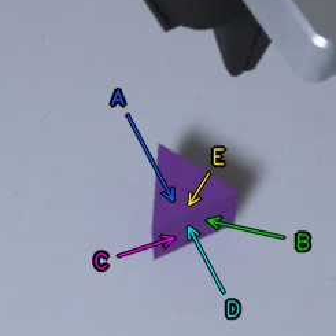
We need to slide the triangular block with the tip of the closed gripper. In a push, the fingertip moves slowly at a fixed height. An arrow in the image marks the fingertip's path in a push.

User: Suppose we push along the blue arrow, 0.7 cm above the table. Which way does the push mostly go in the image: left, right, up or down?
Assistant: down

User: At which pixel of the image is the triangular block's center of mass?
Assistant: (182, 204)

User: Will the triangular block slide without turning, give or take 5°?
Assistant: Yes
